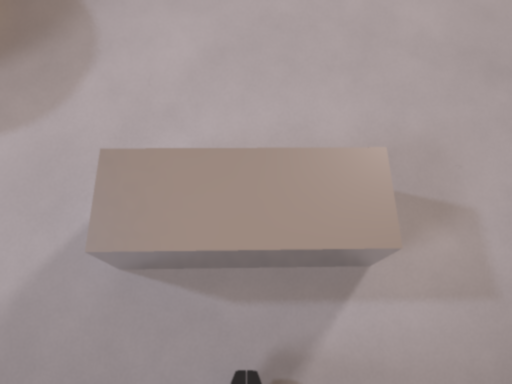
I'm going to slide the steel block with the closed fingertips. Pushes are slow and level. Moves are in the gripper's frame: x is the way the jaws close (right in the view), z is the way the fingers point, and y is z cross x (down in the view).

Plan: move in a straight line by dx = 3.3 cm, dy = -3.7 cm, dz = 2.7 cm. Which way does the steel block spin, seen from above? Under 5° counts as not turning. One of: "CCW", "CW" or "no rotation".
CCW

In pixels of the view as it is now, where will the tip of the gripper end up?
(344, 235)

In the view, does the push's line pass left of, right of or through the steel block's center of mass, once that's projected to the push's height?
Right of it
